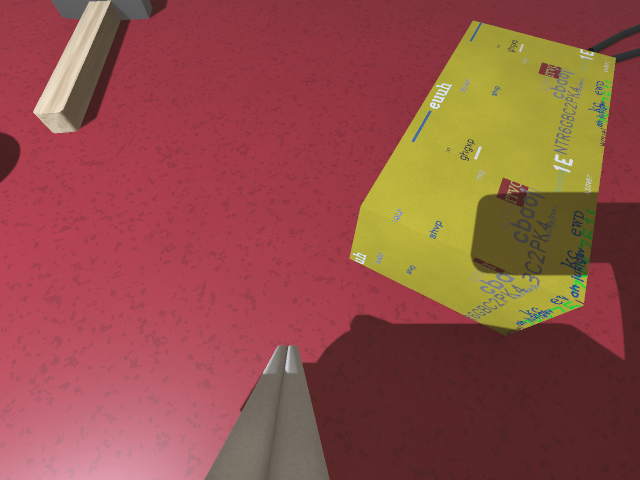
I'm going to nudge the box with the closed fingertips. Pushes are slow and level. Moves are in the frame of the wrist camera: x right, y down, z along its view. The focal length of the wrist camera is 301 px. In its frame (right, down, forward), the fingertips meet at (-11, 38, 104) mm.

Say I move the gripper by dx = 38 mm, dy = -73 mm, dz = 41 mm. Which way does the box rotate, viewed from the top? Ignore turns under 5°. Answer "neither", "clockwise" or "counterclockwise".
clockwise
